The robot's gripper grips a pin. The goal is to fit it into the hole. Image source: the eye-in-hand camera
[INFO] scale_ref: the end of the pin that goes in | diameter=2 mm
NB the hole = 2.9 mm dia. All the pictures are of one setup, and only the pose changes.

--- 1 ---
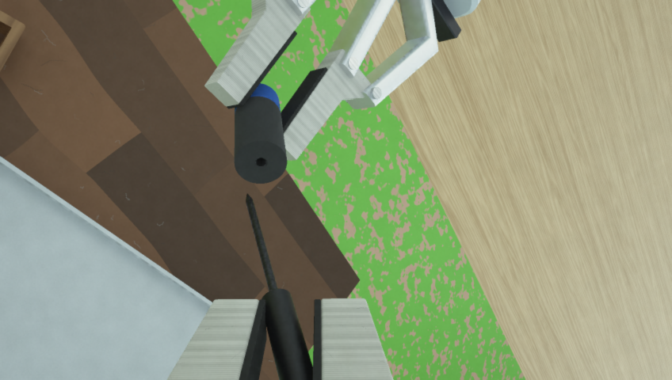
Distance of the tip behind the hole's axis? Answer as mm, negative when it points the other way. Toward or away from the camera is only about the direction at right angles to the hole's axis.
3

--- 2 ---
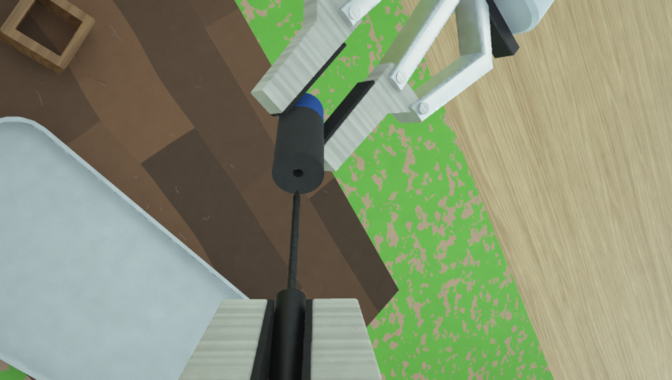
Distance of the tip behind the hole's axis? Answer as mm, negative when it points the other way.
0
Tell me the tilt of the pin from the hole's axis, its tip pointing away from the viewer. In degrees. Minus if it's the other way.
0

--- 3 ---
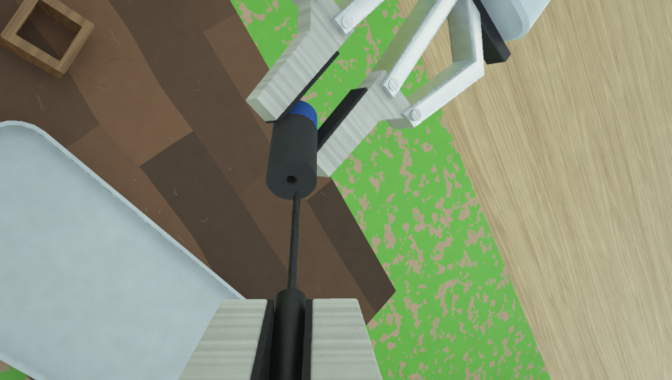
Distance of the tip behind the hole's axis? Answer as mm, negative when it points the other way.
-4
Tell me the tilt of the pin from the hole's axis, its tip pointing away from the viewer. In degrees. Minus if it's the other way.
0

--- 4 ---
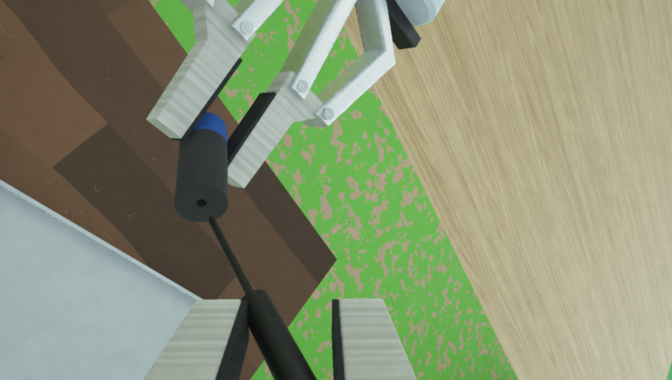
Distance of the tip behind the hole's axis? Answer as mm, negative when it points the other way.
-2
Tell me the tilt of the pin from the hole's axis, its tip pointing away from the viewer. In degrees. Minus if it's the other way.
16
